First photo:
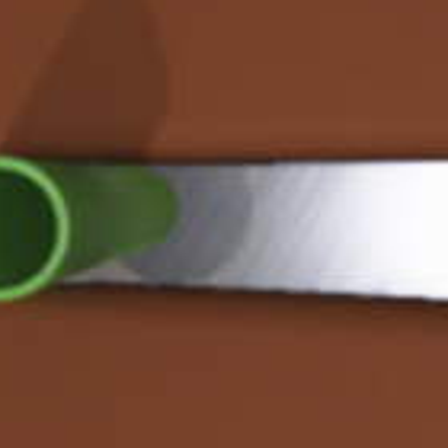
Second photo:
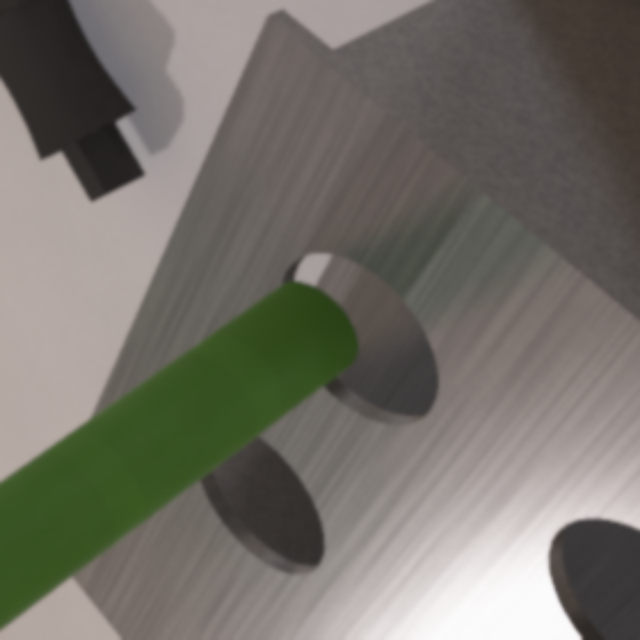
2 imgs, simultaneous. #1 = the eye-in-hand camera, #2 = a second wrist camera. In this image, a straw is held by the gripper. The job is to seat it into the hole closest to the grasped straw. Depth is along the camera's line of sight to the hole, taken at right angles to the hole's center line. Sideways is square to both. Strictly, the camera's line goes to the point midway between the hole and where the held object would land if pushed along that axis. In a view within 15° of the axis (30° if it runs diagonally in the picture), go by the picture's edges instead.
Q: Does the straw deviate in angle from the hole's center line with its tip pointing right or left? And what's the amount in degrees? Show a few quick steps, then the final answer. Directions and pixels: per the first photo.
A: Tip at [136, 208]
50 mm back along its center line: [68, 218]
If it were straight, that would be at [14, 200]
The difference has a component of 53.5 px right
At about 15.67 px/mm, that's 53.5 / 15.67 = 3.4 mm
Its tail end leans asin(3.4 / 50) = 4° that way, so its tip points left
So: Left, 4 degrees
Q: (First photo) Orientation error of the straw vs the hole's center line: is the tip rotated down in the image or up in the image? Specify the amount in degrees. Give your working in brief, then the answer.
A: Tip at [136, 208]
50 mm back along its center line: [68, 218]
If it were straight, that would be at [14, 200]
The difference has a component of 18.2 px down in the image
At about 15.75 px/mm, that's 18.2 / 15.75 = 1.2 mm
Its tail end leans asin(1.2 / 50) = 1° that way, so its tip points up in the image
So: Up, 1 degree
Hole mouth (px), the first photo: [174, 208]
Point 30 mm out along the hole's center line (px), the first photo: [116, 204]
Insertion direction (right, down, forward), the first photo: [0.36, -0.04, 0.93]
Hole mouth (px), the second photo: [355, 339]
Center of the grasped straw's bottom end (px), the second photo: [314, 325]
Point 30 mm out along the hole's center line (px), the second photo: [33, 536]
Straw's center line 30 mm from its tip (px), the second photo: [20, 539]
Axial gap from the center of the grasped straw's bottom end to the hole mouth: 0.4 mm
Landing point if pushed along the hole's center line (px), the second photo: [318, 323]
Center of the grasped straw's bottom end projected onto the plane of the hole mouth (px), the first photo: [136, 208]
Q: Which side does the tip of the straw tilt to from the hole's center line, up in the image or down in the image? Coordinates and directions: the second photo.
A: Up
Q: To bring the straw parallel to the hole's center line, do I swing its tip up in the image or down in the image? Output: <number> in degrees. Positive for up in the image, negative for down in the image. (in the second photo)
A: -4
